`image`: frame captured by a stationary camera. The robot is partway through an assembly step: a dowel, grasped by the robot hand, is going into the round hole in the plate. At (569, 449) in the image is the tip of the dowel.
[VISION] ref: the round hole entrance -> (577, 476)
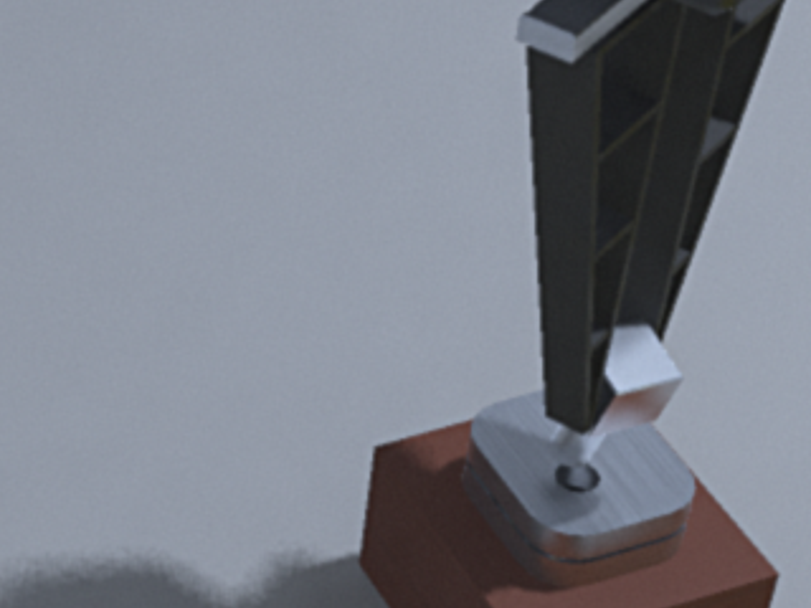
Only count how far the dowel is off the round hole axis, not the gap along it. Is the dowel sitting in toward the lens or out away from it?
out
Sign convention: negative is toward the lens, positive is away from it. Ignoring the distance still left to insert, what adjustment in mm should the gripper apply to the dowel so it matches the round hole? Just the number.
-2
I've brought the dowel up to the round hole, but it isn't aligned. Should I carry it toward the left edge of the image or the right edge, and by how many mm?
The right edge, 3 mm
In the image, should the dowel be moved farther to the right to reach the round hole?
Yes
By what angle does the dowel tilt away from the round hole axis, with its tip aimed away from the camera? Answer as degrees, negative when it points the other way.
7
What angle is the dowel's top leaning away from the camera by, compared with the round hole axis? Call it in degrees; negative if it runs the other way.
-7
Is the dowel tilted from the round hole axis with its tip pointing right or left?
left
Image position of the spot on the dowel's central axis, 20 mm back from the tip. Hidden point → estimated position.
(602, 397)
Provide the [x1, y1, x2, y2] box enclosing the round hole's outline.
[554, 461, 600, 492]
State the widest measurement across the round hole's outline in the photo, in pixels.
46
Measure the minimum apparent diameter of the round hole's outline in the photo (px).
30
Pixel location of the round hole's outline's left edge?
(554, 472)
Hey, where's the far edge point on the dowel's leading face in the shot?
(573, 434)
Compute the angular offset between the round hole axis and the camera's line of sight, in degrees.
47
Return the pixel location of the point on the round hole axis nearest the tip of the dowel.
(581, 456)
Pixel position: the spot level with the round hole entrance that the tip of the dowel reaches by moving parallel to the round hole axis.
(565, 469)
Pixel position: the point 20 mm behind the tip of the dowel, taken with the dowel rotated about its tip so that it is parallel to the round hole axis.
(582, 384)
